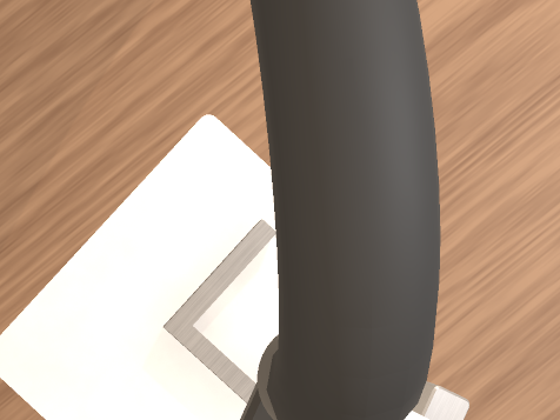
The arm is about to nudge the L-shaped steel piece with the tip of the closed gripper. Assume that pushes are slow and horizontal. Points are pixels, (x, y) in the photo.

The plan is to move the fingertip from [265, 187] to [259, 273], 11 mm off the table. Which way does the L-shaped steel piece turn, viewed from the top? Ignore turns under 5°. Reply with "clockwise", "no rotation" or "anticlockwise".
clockwise

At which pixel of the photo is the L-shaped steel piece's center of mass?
[220, 315]

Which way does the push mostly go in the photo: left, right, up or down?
down
